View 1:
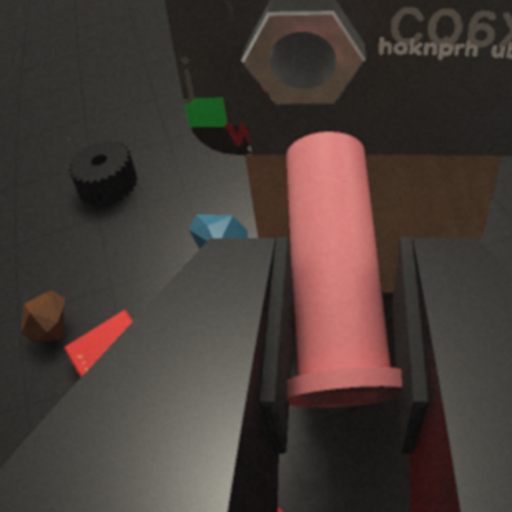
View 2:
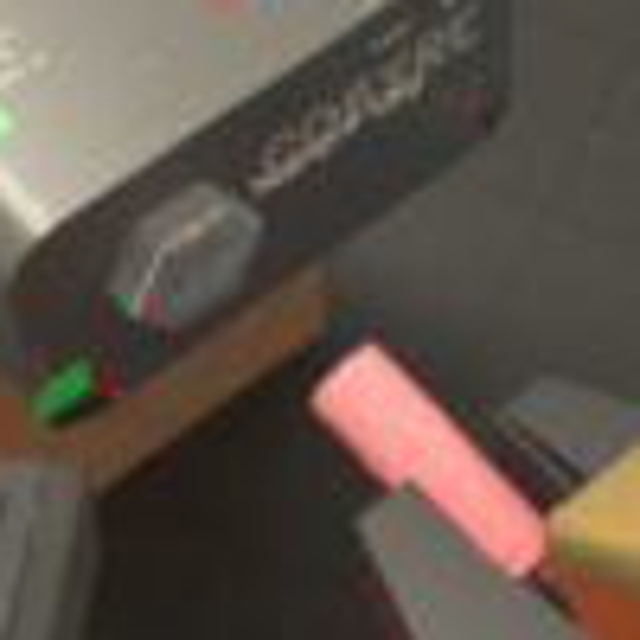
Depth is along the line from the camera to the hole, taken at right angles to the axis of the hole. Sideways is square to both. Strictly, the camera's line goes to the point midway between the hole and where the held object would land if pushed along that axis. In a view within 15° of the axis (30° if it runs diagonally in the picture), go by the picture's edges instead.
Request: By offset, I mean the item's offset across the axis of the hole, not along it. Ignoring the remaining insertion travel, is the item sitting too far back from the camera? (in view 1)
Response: Yes.
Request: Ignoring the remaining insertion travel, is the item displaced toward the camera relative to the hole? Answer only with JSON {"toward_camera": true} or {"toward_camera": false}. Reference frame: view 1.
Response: {"toward_camera": false}
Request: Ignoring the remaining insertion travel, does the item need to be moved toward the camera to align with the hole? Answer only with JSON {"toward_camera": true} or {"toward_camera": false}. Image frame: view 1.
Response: {"toward_camera": true}
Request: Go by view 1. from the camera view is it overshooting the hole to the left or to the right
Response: to the right
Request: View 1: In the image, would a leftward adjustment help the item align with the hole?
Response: Yes
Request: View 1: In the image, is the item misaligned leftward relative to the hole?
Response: No
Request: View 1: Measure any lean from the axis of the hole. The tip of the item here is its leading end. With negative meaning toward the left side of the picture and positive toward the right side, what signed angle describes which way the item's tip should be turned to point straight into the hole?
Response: +7°
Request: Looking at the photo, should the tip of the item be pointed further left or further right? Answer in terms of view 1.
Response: It should be pointed further right.
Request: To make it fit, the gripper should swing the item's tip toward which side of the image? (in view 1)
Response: Right
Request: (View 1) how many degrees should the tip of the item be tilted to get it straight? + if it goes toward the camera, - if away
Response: -16°
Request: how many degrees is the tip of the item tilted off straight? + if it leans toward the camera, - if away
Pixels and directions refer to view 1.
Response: +16°
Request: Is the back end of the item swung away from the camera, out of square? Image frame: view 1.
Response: Yes
